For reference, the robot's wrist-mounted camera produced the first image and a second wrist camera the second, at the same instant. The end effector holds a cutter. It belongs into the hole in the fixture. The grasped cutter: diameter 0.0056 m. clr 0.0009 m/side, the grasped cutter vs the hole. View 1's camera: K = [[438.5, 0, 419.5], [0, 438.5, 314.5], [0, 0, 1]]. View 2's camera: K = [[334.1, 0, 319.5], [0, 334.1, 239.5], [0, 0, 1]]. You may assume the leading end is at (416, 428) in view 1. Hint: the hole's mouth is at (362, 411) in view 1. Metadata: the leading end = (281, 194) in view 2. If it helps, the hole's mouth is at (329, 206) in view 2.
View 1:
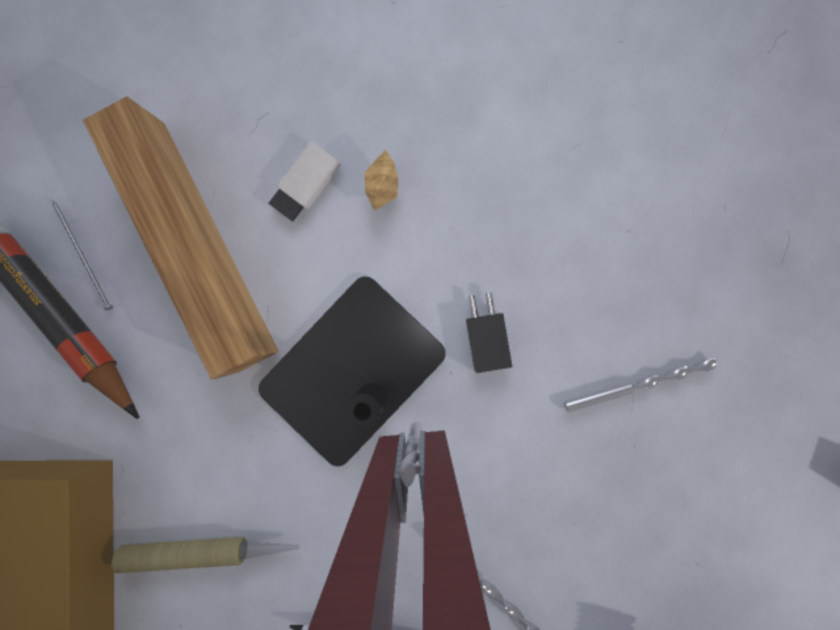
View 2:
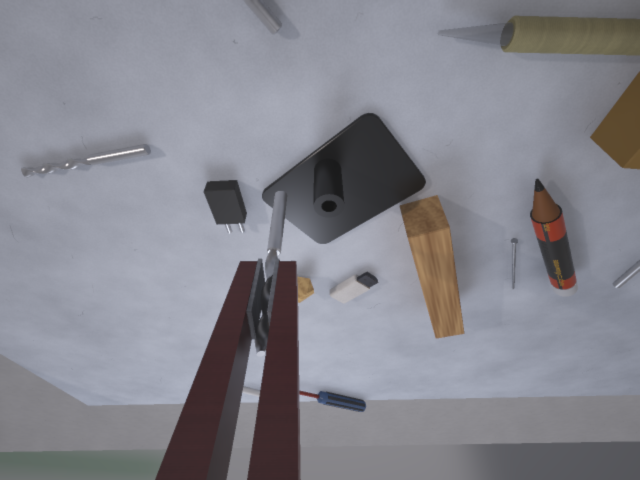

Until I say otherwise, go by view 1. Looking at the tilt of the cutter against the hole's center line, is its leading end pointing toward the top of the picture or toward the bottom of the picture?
down
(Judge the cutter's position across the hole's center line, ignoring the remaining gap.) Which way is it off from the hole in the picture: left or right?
Right
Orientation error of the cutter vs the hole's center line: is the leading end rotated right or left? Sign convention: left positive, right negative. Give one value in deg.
+1
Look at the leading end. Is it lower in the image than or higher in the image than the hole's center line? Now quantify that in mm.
lower, 6.4 mm
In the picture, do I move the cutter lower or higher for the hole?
Move it higher in the picture.
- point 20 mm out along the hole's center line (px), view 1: (353, 422)
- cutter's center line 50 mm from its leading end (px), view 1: (412, 455)
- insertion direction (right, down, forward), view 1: [0.03, 0.01, 1.00]
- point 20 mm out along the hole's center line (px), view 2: (330, 236)
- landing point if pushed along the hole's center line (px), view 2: (281, 191)
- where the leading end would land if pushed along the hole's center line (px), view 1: (416, 427)
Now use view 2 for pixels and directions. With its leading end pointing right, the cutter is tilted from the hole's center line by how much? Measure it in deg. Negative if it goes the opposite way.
+1
